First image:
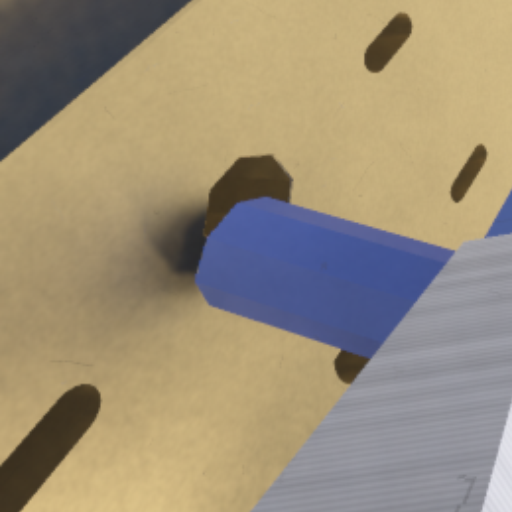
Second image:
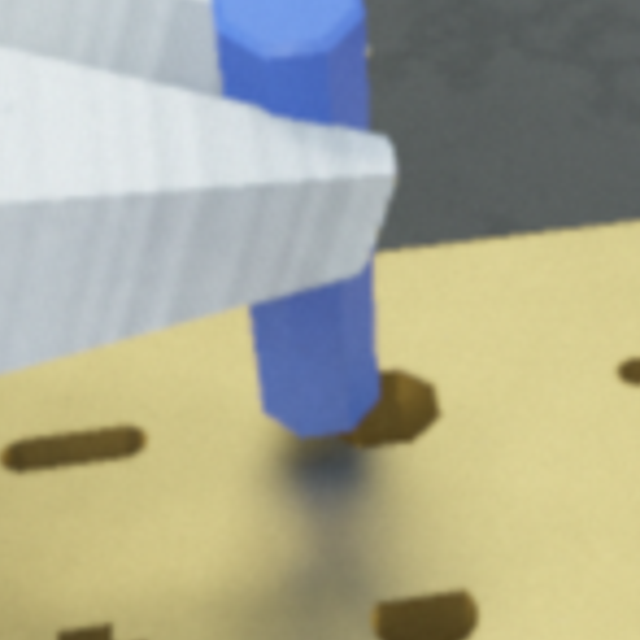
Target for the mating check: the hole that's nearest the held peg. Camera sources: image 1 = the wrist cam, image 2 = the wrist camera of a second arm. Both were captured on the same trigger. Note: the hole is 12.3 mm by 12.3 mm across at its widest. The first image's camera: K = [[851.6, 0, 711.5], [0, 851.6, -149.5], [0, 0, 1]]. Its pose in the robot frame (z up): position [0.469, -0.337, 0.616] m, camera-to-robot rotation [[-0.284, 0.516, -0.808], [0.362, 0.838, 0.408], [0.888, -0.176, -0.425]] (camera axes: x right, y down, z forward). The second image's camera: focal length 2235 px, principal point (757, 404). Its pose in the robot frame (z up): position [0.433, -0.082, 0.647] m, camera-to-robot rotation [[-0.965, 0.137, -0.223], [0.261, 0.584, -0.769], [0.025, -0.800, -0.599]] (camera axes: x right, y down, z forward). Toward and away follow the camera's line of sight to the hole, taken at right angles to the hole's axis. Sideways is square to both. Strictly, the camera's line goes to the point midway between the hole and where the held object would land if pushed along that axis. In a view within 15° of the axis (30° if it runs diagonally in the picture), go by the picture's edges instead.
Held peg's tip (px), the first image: (233, 247)
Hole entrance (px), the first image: (250, 205)
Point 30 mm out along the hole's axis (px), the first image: (425, 217)
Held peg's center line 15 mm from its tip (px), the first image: (334, 278)
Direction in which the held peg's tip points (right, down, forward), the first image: [-0.96, -0.14, 0.25]
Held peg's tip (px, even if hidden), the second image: (318, 389)
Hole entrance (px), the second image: (380, 406)
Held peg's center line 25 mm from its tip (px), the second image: (306, 245)
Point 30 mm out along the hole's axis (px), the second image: (360, 172)
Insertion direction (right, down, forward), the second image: [-0.04, 0.76, 0.65]
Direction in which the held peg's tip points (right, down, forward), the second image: [-0.12, 0.54, 0.84]
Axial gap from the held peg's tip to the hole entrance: 3.5 mm
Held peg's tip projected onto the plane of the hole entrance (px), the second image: (320, 414)
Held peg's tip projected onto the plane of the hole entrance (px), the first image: (214, 245)
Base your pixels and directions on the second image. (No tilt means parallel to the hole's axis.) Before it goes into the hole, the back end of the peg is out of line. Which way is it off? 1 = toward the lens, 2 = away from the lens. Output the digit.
1
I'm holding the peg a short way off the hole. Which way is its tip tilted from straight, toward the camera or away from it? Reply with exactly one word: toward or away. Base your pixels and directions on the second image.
away
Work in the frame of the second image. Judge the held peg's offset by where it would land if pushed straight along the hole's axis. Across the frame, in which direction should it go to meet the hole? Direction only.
right
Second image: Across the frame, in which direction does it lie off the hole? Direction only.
left
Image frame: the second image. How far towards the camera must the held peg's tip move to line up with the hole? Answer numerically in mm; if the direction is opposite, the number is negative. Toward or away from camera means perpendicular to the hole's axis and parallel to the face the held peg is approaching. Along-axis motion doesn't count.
-0.2
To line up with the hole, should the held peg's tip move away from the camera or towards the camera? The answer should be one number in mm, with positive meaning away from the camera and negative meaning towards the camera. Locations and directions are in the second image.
+0.2
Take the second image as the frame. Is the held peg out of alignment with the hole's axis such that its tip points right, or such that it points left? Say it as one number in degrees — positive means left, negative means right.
+1
